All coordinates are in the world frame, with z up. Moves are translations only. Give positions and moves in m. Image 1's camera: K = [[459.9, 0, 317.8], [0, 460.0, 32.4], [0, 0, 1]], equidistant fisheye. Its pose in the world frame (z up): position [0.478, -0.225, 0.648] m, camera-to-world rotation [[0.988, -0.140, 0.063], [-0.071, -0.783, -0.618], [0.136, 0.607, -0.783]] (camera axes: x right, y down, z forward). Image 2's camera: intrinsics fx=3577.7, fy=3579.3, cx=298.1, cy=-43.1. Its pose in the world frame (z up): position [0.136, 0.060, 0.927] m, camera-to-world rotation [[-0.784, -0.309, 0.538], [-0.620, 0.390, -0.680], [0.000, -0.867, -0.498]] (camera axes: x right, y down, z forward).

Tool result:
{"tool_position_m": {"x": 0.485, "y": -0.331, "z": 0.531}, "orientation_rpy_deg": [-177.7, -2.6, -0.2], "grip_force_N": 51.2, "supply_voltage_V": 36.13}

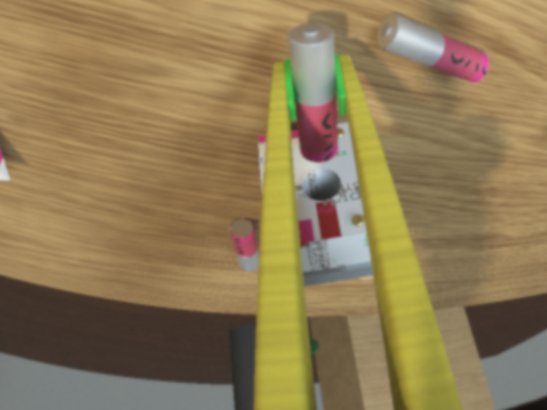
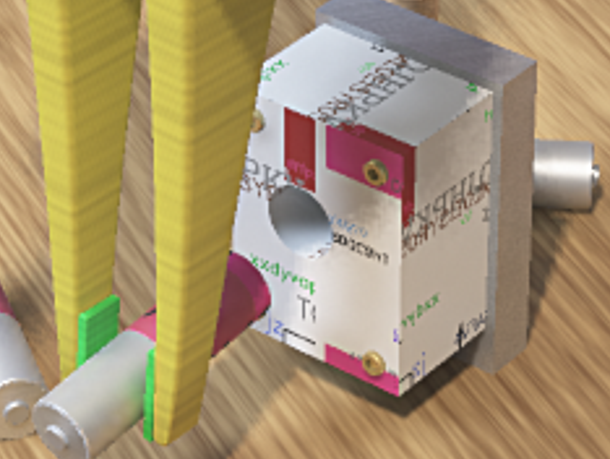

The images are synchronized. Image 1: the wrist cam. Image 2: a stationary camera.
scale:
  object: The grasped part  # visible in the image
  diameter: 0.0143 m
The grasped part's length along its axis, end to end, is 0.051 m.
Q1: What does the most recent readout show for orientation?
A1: [-177.7, -2.6, -0.2]

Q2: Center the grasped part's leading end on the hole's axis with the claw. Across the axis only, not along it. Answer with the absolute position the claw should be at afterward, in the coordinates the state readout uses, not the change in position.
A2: {"x": 0.484, "y": -0.331, "z": 0.536}
